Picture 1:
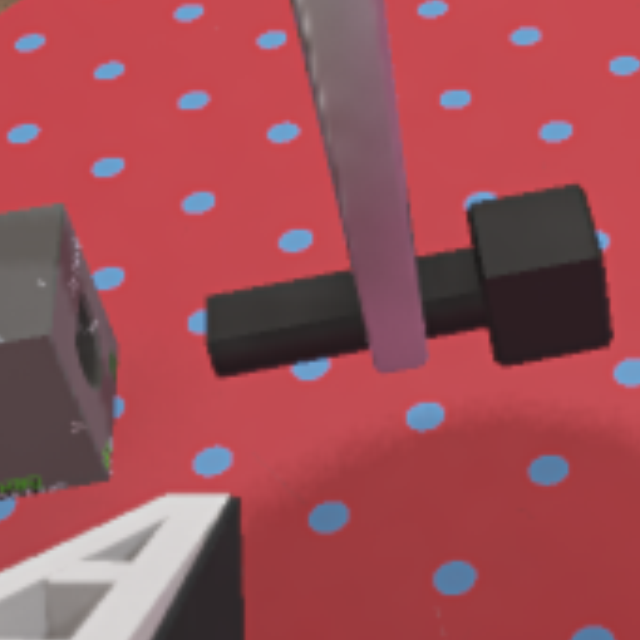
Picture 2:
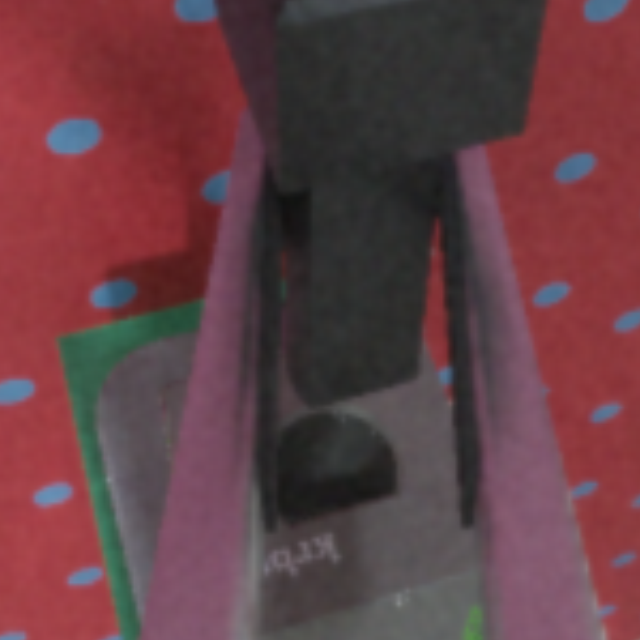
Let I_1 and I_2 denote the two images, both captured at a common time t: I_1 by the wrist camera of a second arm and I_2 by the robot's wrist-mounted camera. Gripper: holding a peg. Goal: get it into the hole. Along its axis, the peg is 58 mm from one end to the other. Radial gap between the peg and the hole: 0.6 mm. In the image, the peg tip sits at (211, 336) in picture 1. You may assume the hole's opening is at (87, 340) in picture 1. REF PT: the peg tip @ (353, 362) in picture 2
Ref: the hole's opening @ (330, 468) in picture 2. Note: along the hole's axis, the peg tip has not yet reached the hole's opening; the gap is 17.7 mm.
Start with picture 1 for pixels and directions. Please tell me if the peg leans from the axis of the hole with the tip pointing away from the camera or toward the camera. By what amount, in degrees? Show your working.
If it were straight, the peg would be seen about 81° from end-on
It's seen about 81° from end-on
Its rear end leans 81 - 81 = 0°
=> 0°
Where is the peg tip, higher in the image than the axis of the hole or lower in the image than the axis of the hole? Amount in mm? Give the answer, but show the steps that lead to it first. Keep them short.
Tip at (211, 336), hole at (87, 340)
Gap along the axis ≈ 17.7 mm
Pushed straight in, it lands at (89, 358)
Its miss has a component of 17.6 px down in the image
Scale that way ≈ 6.89 px/mm
Offset = 17.6 / 6.89 = 2.6 mm
=> lower, 2.6 mm
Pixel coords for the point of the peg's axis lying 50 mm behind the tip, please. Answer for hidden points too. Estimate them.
(548, 273)
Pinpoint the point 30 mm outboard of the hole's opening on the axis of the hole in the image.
(292, 304)
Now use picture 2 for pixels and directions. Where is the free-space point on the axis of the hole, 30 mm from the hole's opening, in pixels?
(338, 309)
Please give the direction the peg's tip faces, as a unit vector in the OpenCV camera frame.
[-0.02, 0.66, 0.75]
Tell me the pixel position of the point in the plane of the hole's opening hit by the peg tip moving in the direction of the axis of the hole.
(347, 450)
